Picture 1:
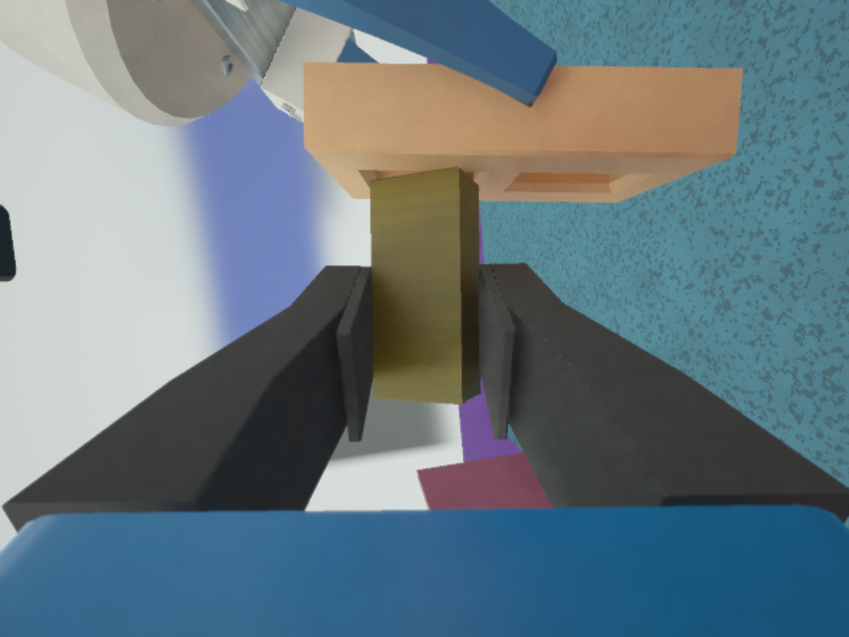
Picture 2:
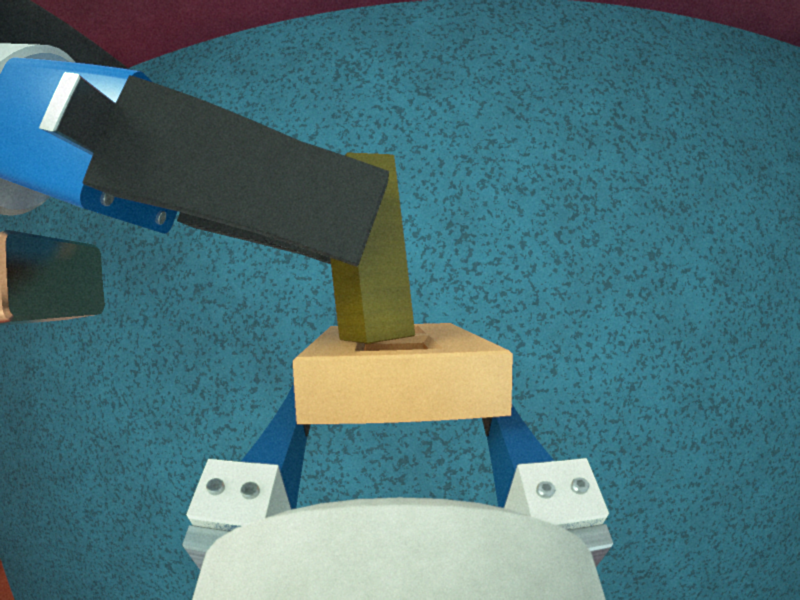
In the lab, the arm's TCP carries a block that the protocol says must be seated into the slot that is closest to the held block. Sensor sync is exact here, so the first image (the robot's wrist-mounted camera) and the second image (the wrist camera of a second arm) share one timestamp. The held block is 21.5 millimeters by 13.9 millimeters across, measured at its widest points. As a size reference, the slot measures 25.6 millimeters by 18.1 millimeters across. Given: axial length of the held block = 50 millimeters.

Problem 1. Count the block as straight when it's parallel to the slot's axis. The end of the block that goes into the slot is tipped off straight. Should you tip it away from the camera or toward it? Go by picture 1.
toward
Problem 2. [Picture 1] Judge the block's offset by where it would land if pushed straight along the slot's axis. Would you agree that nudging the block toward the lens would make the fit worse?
Yes
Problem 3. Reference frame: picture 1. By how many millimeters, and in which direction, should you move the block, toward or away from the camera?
5.8 mm away from the camera
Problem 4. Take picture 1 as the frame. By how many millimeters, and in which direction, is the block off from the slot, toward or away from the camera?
5.8 mm toward the camera
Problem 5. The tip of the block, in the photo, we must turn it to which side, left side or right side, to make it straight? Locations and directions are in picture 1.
right
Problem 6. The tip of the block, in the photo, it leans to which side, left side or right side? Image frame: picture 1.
left
